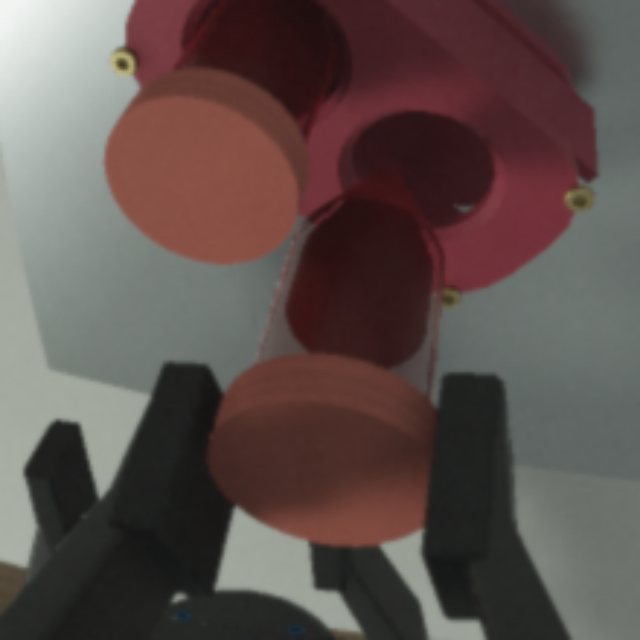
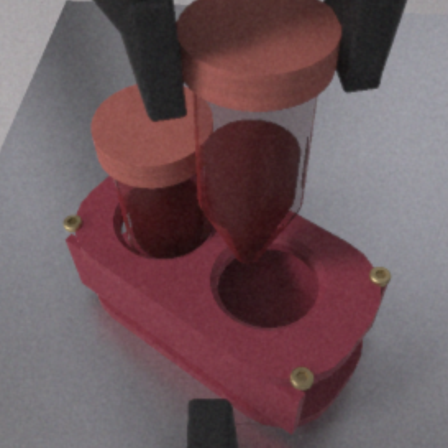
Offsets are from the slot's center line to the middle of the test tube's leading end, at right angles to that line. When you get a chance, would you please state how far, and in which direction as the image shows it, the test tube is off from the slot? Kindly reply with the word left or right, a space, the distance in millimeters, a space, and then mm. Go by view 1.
left 6 mm

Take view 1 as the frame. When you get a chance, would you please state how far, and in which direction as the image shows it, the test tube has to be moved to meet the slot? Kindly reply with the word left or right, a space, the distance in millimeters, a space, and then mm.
right 6 mm

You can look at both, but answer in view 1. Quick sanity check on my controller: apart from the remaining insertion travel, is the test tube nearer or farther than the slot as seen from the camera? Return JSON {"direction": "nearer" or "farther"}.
{"direction": "nearer"}

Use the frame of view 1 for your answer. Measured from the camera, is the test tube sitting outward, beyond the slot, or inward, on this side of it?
Inward

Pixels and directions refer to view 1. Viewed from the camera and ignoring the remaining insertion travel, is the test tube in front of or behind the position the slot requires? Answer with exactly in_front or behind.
in_front

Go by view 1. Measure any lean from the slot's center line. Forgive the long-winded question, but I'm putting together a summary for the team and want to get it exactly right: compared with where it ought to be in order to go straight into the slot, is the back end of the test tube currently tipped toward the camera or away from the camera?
Toward
